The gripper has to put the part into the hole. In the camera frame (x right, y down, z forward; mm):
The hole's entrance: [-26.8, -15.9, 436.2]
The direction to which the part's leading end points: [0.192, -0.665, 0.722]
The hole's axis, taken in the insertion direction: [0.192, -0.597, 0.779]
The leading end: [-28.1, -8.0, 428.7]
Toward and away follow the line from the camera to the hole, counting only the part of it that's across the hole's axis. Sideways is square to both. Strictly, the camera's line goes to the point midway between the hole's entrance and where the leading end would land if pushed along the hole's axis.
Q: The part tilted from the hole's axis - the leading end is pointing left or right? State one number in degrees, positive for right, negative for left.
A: -1.7
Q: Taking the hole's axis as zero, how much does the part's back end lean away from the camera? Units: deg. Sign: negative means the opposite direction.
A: 4.7
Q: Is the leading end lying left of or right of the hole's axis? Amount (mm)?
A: right, 1 mm
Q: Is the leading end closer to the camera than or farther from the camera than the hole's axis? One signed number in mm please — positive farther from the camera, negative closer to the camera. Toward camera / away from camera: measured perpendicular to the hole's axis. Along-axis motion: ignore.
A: 1
